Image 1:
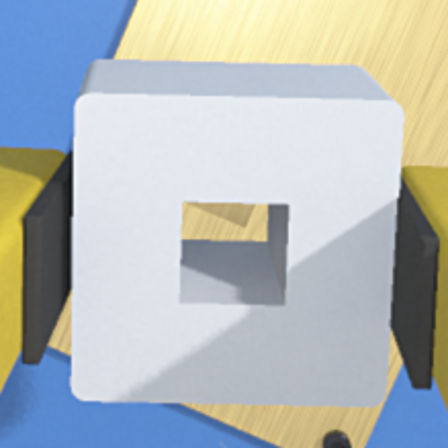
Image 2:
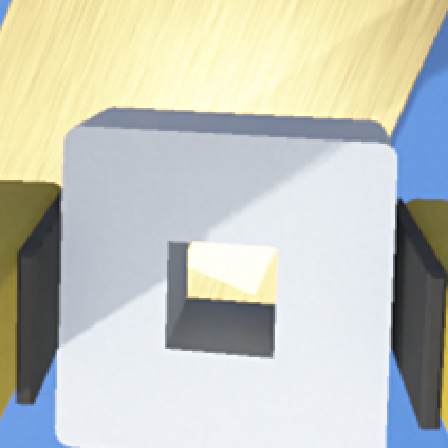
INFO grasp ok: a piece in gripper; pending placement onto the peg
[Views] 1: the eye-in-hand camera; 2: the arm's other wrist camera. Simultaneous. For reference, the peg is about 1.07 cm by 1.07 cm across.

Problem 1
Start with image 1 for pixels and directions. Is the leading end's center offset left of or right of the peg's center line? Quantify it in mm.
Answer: left, 0.3 mm
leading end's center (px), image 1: [222, 196]

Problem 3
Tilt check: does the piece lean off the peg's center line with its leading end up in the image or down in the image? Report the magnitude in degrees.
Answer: up, 4°

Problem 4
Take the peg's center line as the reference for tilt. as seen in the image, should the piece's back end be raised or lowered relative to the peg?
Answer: it should be raised.
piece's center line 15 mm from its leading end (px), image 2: [224, 288]
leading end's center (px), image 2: [235, 254]
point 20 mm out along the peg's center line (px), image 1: [224, 221]

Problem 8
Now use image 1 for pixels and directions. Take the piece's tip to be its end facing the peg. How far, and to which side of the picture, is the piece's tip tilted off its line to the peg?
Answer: 4° to the left

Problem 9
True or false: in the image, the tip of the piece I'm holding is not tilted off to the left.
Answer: False
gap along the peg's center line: 5.8 mm
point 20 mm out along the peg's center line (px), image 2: [231, 302]
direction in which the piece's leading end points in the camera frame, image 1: [0.00, -0.14, 0.99]

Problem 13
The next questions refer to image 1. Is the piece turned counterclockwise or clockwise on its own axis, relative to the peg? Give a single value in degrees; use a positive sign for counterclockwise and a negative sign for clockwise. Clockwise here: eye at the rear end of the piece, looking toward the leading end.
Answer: +21
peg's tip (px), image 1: [225, 179]
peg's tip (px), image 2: [233, 245]
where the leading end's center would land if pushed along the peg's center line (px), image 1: [223, 185]
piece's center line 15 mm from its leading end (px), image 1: [231, 239]
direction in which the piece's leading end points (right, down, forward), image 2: [0.16, -0.04, 0.99]
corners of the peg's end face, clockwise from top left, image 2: [212, 195], [285, 226], [254, 294], [183, 264]
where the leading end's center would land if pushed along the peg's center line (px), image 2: [236, 239]

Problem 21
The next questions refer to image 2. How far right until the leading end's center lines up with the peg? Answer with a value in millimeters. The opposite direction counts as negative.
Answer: -0.3
